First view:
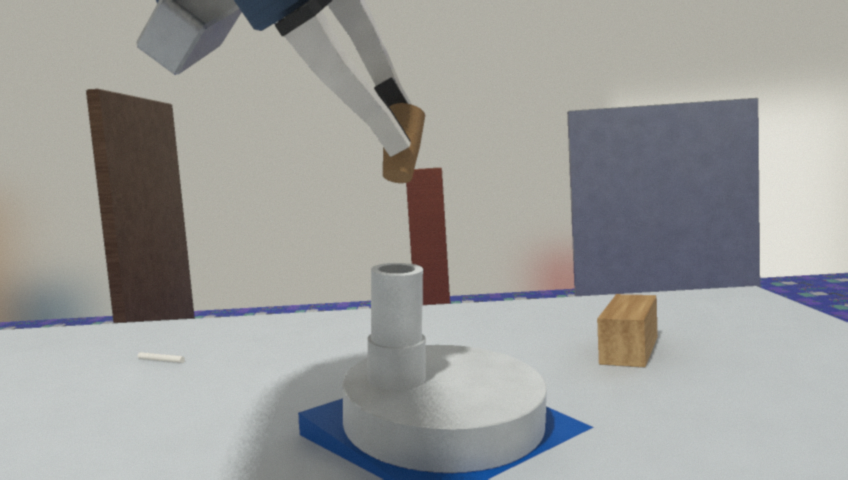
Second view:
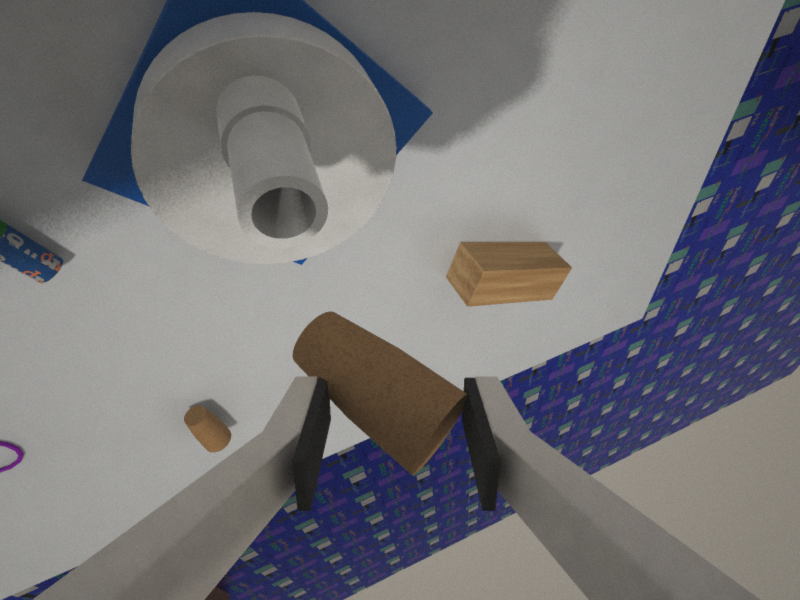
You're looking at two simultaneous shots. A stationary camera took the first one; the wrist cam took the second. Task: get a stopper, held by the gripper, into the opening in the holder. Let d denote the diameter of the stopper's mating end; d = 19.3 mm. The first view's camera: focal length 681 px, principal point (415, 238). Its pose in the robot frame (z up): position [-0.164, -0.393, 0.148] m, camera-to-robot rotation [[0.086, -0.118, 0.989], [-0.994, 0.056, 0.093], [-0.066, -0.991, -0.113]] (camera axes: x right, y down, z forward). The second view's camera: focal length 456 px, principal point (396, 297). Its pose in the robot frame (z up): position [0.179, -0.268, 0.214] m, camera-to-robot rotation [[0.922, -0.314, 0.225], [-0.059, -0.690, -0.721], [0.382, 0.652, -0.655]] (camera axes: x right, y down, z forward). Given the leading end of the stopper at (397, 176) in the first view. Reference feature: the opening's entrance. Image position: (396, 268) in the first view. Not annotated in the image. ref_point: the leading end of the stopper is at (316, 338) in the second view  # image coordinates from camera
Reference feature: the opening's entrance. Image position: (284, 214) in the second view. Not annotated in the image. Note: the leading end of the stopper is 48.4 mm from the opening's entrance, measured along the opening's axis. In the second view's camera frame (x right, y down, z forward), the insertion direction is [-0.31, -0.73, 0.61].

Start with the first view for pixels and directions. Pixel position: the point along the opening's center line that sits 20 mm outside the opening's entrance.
(396, 231)
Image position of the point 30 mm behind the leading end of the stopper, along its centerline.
(404, 125)
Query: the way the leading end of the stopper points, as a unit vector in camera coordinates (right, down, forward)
[-0.12, 0.93, -0.35]
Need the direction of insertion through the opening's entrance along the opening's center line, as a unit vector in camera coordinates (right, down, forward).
[-0.01, 0.98, 0.20]
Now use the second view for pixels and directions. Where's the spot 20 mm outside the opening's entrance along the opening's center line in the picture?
(295, 258)
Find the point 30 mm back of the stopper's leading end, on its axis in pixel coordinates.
(414, 413)
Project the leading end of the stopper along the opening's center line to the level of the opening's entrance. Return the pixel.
(284, 214)
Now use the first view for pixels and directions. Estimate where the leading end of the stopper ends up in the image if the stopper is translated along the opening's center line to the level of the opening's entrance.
(396, 268)
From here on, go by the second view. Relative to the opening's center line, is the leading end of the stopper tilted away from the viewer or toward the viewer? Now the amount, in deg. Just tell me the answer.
toward, 4°
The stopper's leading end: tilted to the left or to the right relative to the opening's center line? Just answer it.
left
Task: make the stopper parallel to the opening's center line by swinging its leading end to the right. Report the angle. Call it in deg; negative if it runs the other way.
33
